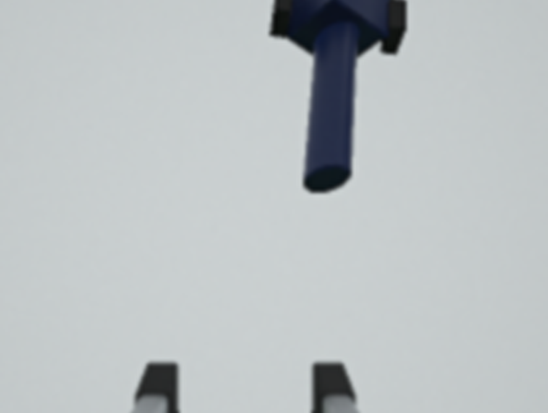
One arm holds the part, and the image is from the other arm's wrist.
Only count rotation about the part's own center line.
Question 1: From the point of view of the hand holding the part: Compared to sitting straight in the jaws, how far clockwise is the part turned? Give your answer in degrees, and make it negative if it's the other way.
-32
